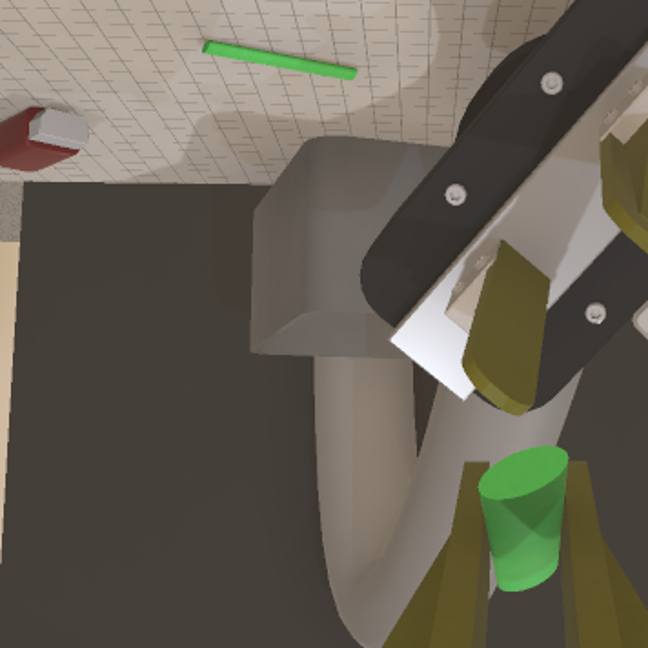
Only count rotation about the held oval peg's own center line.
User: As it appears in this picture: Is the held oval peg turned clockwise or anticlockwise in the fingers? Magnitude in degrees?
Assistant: 23° anticlockwise

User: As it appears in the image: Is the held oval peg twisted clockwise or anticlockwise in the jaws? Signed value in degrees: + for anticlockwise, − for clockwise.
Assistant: 23
